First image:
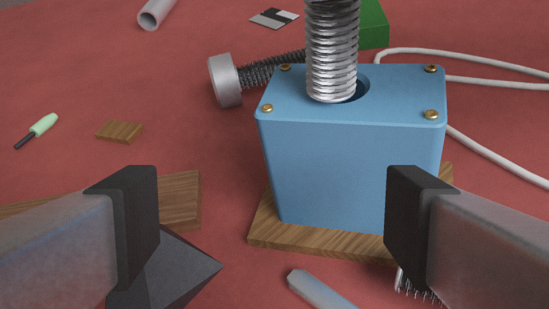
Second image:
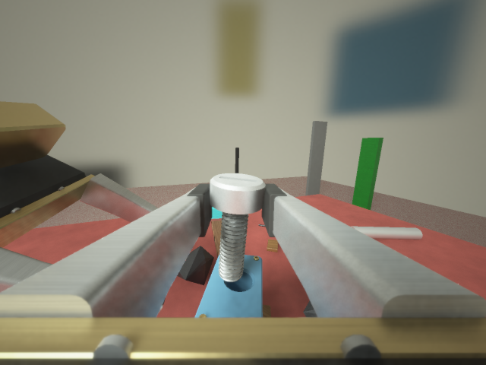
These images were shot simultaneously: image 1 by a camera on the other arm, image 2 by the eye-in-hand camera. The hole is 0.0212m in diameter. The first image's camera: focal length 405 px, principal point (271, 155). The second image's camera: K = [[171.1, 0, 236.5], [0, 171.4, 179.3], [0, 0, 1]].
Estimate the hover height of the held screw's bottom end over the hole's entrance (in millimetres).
2.8

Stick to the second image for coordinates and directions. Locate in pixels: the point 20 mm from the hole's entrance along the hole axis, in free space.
(239, 256)

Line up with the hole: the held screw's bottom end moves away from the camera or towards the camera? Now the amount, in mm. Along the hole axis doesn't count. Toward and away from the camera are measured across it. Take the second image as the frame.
3.1 mm towards

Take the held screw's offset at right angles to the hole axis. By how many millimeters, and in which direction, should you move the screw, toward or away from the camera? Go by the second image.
3.1 mm toward the camera

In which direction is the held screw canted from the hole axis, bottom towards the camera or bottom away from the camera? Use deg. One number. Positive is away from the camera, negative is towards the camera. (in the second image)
4.0

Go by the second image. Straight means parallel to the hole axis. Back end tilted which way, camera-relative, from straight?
Toward the camera.

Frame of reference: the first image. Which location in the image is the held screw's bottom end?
(330, 90)

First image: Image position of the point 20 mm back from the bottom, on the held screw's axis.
(331, 43)

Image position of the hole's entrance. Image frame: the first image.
(339, 85)

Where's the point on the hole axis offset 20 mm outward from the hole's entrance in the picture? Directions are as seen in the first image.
(336, 41)

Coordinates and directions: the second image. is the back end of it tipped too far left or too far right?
right

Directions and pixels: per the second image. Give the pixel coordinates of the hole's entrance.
(239, 278)

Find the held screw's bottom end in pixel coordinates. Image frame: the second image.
(230, 272)

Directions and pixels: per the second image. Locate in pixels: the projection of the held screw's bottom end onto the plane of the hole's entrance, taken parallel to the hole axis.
(230, 275)

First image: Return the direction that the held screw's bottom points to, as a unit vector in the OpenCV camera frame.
[0.08, 0.76, 0.64]

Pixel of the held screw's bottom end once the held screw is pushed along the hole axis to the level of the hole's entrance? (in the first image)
(331, 96)

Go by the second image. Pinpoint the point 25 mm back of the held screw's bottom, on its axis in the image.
(232, 245)

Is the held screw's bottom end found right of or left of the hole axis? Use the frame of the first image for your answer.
left

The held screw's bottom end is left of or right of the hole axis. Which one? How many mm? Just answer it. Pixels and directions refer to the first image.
3.4 mm left

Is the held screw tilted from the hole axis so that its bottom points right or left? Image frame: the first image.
left
